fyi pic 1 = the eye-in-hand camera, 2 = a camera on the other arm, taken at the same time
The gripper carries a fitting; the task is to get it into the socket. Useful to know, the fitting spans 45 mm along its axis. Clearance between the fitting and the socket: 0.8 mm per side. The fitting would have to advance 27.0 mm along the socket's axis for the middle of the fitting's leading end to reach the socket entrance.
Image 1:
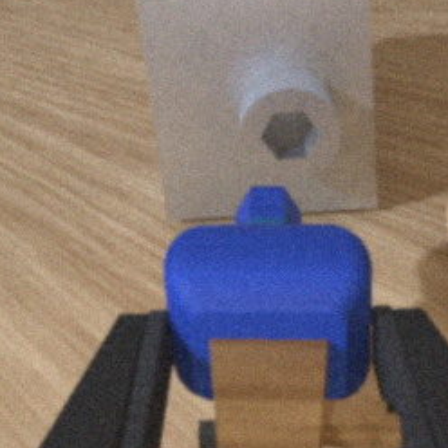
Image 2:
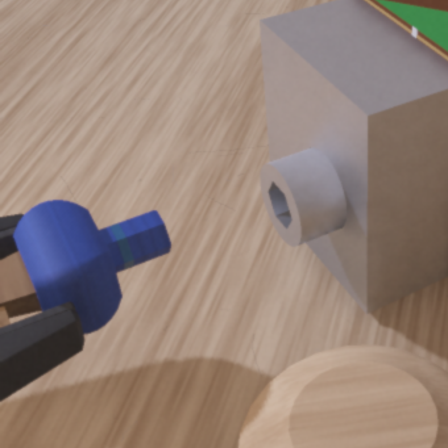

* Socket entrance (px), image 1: (290, 135)
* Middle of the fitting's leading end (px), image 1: (268, 209)
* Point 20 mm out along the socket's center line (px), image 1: (296, 186)
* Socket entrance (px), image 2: (279, 205)
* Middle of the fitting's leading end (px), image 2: (163, 230)
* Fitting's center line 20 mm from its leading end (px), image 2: (75, 263)
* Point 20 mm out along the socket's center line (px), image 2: (201, 234)
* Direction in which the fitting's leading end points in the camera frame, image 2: [0.84, -0.31, 0.45]
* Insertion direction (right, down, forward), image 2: [0.82, -0.30, 0.49]
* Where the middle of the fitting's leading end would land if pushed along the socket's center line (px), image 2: (269, 192)
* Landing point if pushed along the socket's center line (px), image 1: (265, 135)
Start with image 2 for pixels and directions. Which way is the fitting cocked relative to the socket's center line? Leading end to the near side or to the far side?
Near side
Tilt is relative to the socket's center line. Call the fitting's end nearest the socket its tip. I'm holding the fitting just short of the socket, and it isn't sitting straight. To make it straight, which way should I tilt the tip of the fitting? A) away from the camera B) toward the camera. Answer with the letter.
A
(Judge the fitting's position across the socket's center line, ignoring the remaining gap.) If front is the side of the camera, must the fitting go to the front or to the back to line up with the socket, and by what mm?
To the front, 4 mm.
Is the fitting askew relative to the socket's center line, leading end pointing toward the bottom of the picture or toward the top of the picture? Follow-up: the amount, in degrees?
0°
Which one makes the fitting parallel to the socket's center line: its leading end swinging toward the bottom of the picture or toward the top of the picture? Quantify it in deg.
0°
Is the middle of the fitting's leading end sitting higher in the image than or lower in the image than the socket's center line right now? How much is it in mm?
4 mm higher
